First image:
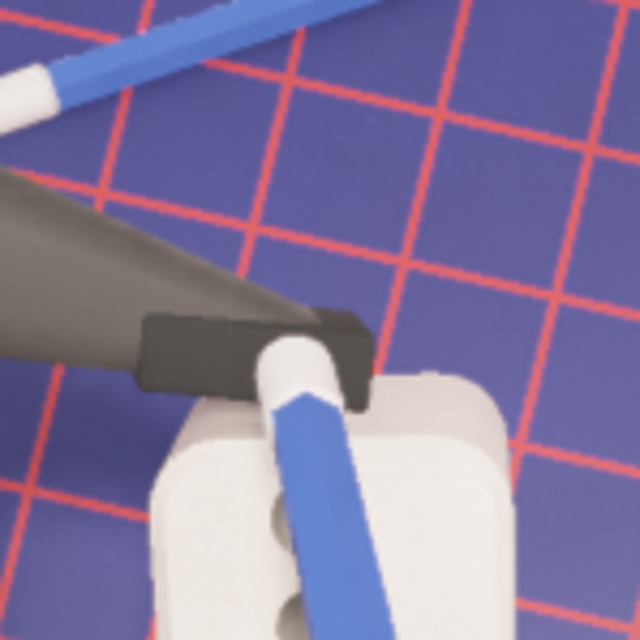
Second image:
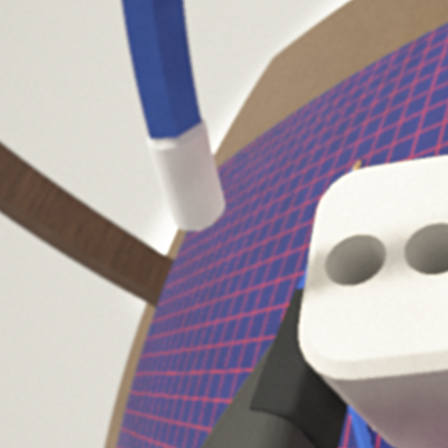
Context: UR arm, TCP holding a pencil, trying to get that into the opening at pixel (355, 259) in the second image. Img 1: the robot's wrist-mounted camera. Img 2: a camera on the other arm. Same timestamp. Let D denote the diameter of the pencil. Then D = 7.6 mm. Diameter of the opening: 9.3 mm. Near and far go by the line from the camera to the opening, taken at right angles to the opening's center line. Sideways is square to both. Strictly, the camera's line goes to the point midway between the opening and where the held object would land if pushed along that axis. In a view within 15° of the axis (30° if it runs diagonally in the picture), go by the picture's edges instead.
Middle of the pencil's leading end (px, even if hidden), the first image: (294, 369)
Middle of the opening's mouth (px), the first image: (314, 520)
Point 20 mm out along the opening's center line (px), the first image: (303, 566)
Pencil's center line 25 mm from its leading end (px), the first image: (317, 478)
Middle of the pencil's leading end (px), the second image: (200, 216)
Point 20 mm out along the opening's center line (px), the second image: (305, 151)
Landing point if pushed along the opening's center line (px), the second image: (245, 277)
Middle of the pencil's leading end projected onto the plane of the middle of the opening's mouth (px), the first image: (302, 346)
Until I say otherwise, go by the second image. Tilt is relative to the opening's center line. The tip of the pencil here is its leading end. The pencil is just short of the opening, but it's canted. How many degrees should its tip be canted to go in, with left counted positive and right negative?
-14.9°
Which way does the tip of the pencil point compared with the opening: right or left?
Left
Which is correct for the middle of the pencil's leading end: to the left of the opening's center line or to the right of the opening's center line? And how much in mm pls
15.2 mm left
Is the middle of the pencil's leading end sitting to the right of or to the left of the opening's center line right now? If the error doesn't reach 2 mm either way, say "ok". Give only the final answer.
Left
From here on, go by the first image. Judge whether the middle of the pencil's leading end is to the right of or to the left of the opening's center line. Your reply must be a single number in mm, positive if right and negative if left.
-0.8
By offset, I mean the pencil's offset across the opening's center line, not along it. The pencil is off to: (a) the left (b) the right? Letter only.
a
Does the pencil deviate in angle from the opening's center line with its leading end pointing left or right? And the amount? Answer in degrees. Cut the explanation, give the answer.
7.8° left
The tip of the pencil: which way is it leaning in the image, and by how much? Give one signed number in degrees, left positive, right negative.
7.8°
